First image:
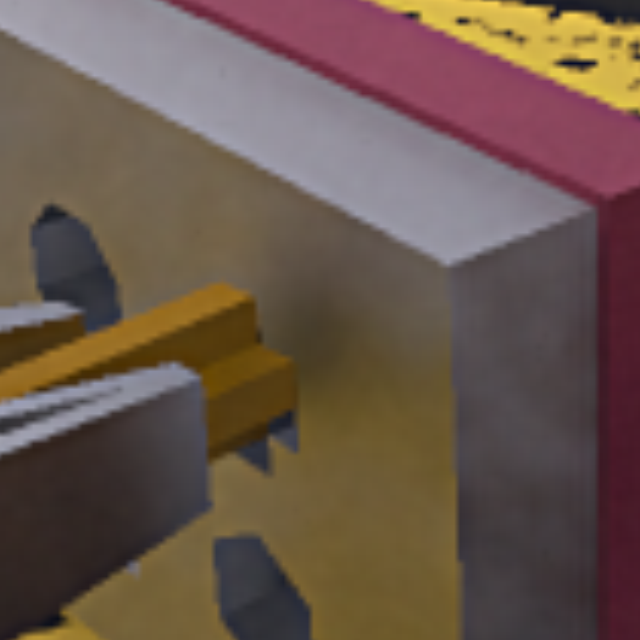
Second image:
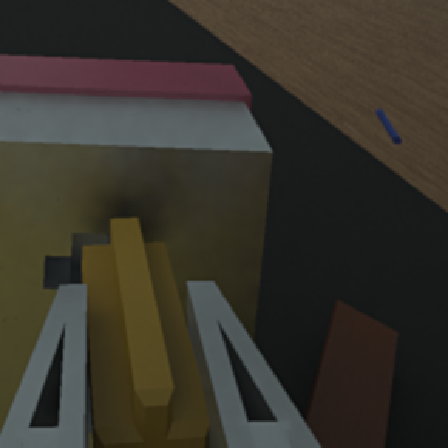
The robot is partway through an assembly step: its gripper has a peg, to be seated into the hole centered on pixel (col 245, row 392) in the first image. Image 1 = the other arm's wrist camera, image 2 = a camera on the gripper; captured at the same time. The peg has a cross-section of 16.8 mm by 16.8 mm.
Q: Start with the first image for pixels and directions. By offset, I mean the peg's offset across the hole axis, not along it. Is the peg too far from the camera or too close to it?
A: Too close to the camera, by 10.3 mm.
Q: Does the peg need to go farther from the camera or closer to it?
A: Farther from the camera, by 10.3 mm.
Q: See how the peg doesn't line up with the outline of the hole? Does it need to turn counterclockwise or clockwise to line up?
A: clockwise
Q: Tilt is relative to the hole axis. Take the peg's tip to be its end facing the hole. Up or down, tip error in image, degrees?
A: Up 2°
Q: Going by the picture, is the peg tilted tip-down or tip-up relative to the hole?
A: tip-up
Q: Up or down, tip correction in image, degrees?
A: Down 2°
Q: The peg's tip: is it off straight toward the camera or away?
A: Away, by 3°.
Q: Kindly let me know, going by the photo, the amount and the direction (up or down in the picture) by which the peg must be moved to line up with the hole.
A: Down, 3.5 mm
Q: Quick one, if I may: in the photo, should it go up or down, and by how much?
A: Down, 3.5 mm
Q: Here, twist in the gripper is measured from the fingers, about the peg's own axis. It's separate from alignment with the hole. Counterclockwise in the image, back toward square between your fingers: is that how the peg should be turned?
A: Yes
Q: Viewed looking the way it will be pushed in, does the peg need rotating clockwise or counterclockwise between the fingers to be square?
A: counterclockwise
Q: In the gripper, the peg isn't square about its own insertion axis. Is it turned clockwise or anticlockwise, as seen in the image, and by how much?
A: clockwise, 2°
